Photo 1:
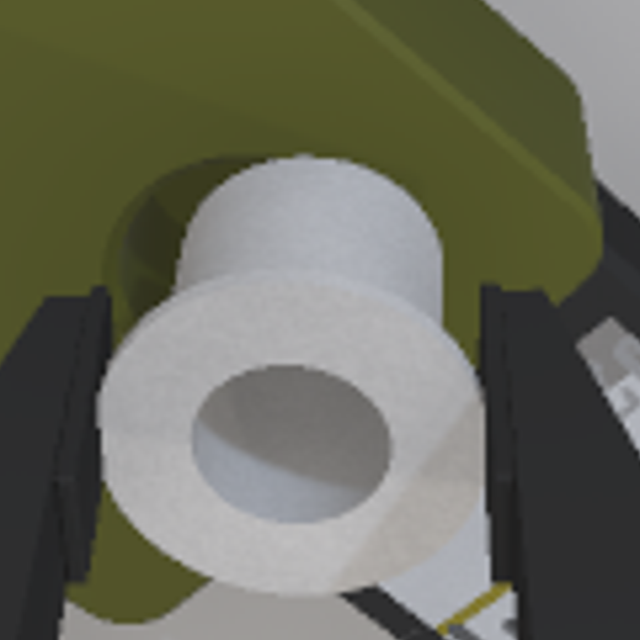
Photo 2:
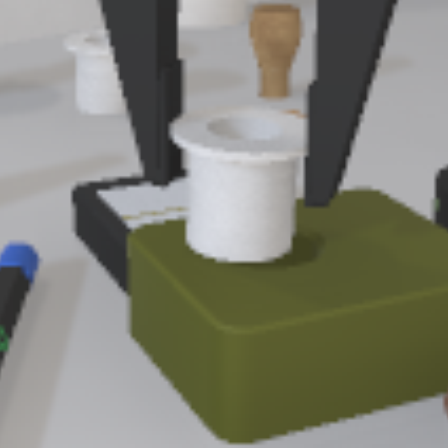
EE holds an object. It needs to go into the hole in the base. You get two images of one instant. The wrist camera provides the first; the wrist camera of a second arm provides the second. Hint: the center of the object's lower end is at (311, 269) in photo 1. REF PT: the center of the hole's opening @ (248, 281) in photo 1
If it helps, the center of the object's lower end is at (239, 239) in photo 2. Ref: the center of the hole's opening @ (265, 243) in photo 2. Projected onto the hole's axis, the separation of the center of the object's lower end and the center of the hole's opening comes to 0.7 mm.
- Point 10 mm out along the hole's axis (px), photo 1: (243, 341)
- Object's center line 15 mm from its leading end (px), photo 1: (300, 360)
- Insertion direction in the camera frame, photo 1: [0.06, -0.56, 0.83]
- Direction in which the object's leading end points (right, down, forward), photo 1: [0.10, -0.56, 0.82]
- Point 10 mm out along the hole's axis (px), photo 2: (266, 203)
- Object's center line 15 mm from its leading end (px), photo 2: (242, 179)
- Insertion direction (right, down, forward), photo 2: [0.00, 0.95, 0.33]
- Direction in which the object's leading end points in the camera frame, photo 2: [-0.03, 0.94, 0.34]
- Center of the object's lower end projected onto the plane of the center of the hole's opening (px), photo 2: (238, 242)
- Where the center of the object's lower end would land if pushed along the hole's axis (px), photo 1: (312, 266)
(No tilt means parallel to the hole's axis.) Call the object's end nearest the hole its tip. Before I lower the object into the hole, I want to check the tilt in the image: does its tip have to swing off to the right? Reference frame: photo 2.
Yes
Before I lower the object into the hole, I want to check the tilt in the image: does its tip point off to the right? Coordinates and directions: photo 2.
No
